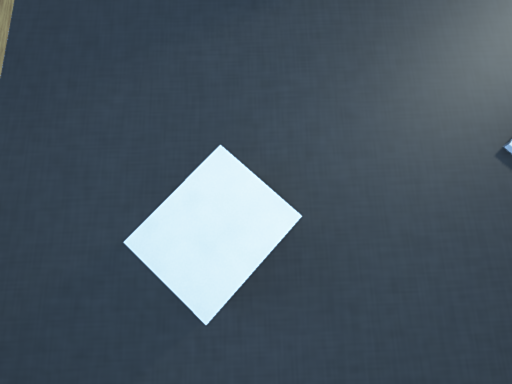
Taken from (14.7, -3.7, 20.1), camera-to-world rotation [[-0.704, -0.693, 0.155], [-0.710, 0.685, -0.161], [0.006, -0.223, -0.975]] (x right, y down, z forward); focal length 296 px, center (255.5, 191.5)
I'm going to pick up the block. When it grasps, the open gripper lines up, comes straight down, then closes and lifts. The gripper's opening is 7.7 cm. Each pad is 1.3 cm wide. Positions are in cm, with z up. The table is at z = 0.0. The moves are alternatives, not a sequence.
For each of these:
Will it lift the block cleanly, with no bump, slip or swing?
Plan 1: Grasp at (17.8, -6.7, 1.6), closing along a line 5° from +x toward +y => Yes.
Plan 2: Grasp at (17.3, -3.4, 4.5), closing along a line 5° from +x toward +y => Yes.
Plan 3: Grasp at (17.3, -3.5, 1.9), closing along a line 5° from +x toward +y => Yes.
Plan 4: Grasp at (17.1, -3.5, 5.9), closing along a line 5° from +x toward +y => No.
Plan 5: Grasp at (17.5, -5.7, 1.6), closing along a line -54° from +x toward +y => No.
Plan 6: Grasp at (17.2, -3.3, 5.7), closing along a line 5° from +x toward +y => No.
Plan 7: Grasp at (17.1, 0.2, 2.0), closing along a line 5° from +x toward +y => Yes.
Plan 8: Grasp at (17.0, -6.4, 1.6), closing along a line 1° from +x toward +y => Yes.
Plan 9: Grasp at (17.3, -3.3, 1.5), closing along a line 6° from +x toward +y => Yes.
